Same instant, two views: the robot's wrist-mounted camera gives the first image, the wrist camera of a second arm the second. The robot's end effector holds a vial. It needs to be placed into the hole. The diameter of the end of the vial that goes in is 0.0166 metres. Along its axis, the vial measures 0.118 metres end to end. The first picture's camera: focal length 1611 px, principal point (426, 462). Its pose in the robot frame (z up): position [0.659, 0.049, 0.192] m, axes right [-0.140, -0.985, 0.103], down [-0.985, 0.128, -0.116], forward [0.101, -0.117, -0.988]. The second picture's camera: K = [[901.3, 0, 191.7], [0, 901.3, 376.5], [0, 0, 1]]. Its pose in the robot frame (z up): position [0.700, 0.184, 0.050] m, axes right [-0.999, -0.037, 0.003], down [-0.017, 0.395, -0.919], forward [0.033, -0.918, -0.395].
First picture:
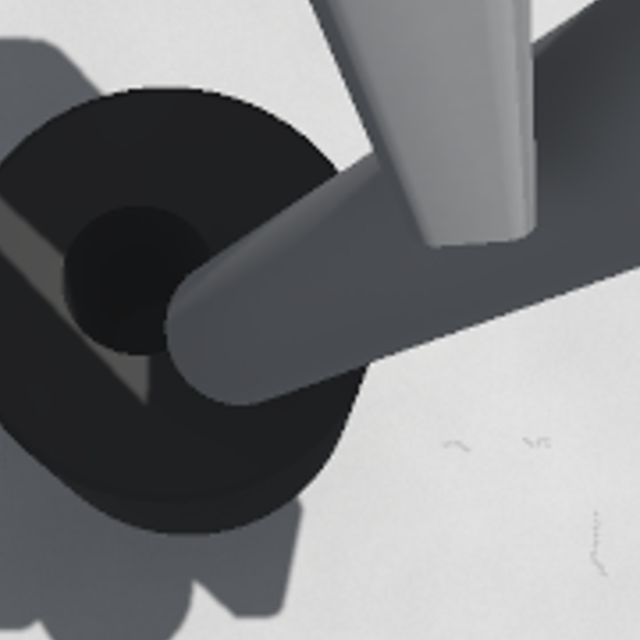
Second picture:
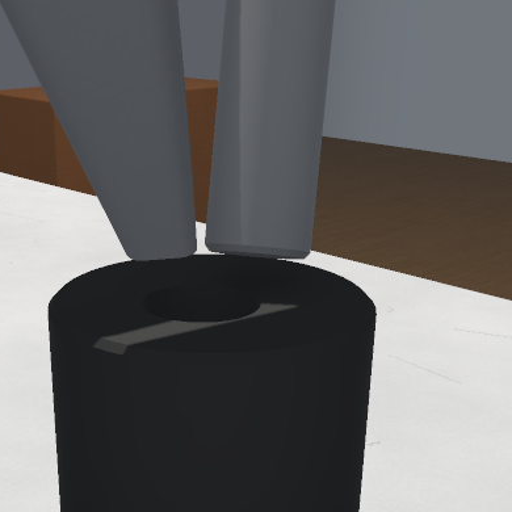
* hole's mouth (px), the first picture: (139, 280)
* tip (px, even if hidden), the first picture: (235, 333)
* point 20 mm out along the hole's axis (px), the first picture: (125, 236)
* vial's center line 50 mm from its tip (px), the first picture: (411, 244)
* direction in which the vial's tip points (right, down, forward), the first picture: [-0.41, 0.08, 0.91]
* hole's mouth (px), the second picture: (201, 302)
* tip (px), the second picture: (256, 255)
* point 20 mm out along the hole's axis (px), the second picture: (202, 166)
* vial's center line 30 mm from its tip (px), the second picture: (275, 58)
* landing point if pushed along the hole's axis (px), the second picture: (255, 282)
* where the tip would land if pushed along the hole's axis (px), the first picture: (236, 340)

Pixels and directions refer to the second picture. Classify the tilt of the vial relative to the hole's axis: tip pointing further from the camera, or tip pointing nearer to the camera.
nearer

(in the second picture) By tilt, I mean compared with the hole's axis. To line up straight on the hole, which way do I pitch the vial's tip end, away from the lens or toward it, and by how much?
Away from the lens, 18°

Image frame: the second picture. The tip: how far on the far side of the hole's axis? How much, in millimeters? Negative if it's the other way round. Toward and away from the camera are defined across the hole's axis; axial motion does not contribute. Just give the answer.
10.1

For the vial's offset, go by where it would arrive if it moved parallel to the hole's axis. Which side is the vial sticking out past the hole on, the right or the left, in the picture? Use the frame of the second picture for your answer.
right

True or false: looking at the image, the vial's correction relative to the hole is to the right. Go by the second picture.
False

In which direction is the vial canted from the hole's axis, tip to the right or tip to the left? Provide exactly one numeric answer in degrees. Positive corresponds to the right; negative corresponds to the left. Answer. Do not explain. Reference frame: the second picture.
-4
